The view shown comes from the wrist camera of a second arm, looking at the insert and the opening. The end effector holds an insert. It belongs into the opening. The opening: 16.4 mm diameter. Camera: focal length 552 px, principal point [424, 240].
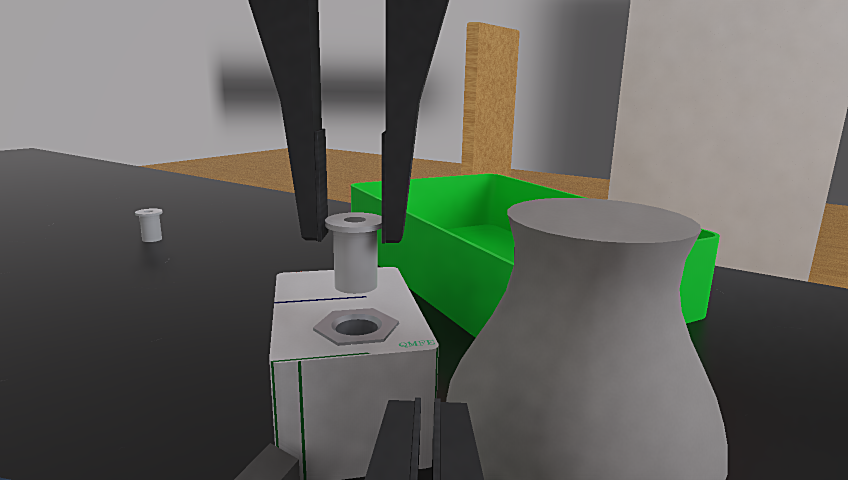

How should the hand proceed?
It's lined up and straight, so push it straight in.
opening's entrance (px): [356, 324]
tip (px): [356, 285]
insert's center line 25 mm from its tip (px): [355, 222]
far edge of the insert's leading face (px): [356, 278]
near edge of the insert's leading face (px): [356, 293]
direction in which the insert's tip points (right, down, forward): [-0.02, 0.96, 0.28]
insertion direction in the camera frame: [-0.02, 0.96, 0.28]
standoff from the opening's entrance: 16.0 mm
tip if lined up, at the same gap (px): [356, 285]
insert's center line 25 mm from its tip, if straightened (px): [355, 222]
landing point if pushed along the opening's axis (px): [356, 324]
